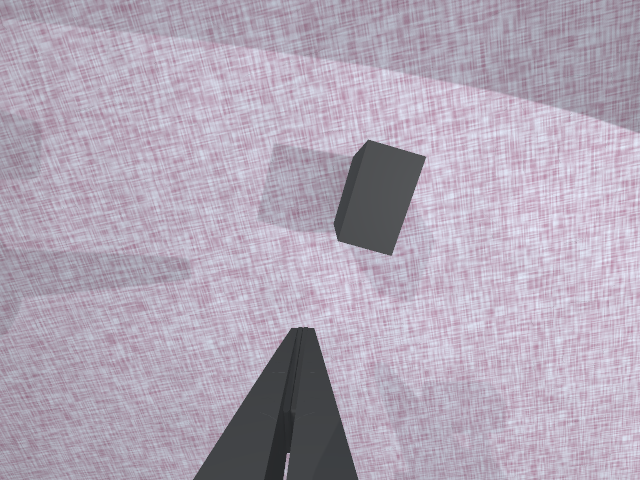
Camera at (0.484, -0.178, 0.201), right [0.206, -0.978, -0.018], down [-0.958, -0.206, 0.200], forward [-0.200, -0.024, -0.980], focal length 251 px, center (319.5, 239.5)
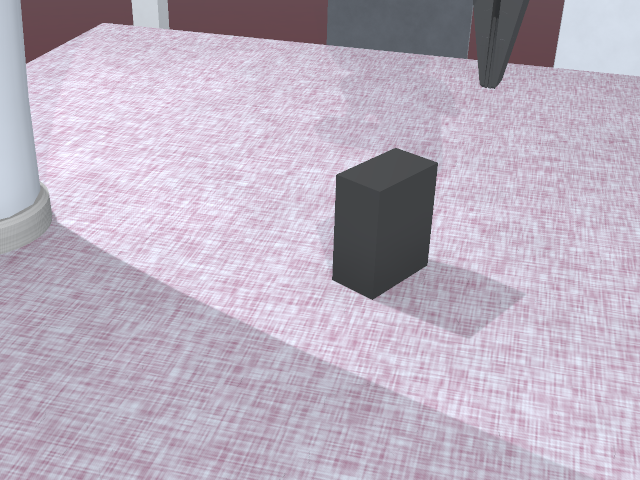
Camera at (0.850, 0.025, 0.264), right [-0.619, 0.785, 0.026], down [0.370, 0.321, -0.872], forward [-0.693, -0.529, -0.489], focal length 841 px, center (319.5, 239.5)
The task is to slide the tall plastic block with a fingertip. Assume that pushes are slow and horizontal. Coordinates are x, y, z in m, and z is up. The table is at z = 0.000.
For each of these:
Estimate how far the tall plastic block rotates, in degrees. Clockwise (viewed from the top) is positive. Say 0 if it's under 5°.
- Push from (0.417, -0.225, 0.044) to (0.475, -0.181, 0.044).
39
